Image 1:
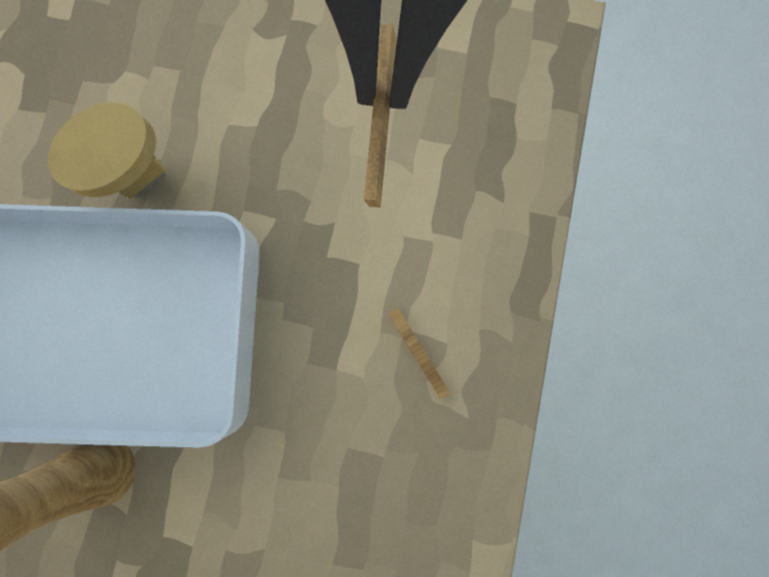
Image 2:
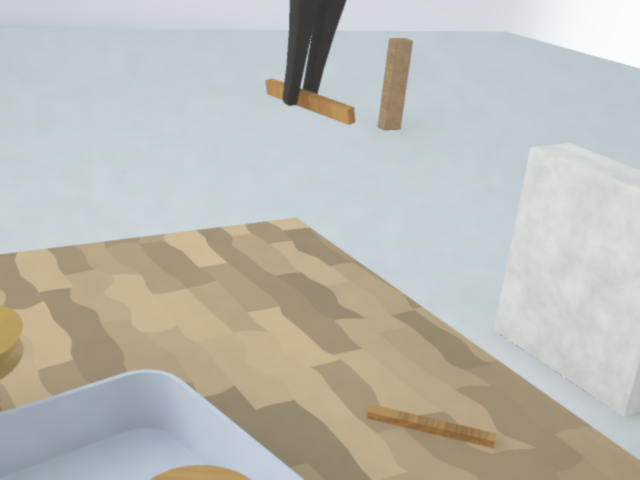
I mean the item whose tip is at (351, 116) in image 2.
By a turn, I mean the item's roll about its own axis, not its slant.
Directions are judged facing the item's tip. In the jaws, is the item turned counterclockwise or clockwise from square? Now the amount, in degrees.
Counterclockwise, 16°
